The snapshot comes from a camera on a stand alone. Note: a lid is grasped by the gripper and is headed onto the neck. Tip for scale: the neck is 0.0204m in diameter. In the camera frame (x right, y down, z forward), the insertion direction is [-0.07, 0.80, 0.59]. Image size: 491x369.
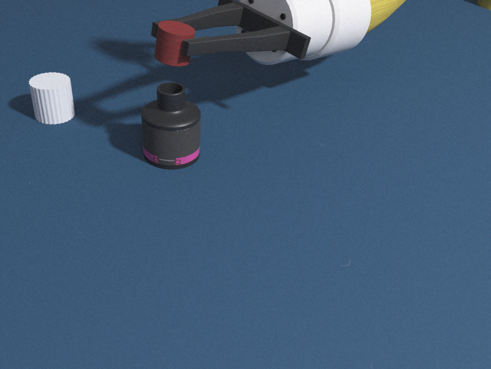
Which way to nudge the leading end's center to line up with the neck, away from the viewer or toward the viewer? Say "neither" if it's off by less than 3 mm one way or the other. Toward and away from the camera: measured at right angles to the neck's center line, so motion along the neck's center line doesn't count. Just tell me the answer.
neither
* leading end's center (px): (171, 58)
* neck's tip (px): (171, 88)
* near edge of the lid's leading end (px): (172, 66)
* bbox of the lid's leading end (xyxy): [153, 51, 189, 66]
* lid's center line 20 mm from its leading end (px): (176, 31)
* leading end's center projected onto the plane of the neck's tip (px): (172, 87)
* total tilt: 9.0 deg
